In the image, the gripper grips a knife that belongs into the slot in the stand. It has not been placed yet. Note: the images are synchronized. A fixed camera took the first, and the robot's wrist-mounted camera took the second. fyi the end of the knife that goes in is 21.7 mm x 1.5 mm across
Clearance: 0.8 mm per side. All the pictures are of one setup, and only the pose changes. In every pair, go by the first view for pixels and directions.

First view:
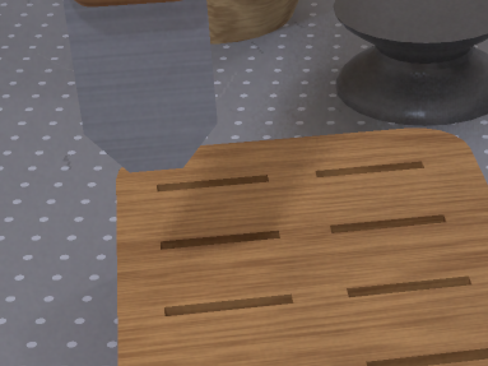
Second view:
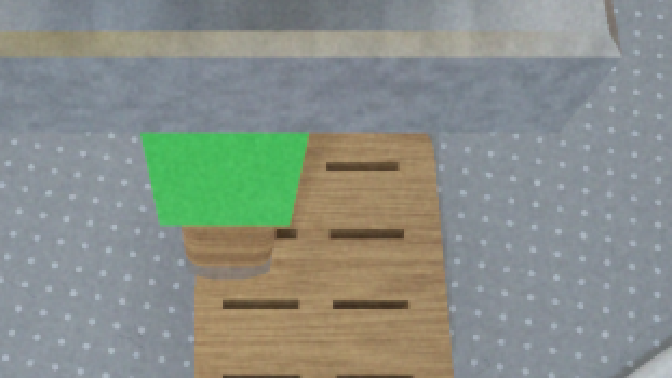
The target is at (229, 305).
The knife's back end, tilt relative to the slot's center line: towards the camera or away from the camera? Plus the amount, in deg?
0°
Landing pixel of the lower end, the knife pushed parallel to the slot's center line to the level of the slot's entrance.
(173, 310)

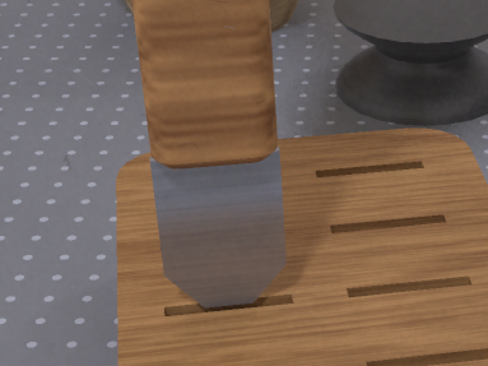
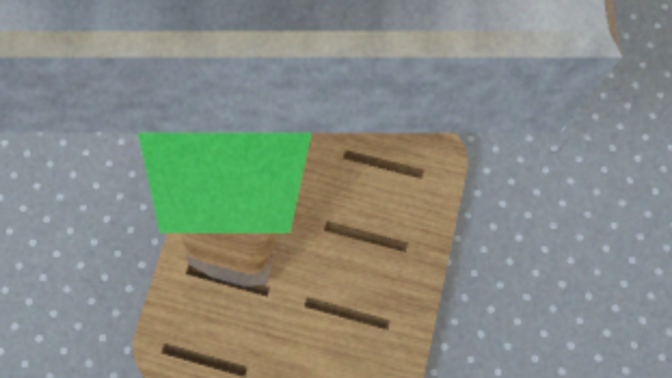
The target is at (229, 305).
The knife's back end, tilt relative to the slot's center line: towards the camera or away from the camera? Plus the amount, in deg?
0°
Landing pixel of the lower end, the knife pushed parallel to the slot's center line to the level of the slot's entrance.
(228, 305)
